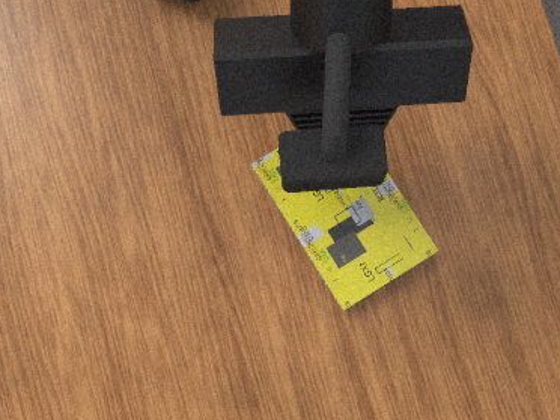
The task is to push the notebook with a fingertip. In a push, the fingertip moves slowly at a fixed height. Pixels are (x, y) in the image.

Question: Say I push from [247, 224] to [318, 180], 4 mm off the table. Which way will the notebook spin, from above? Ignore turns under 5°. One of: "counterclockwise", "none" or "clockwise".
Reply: clockwise
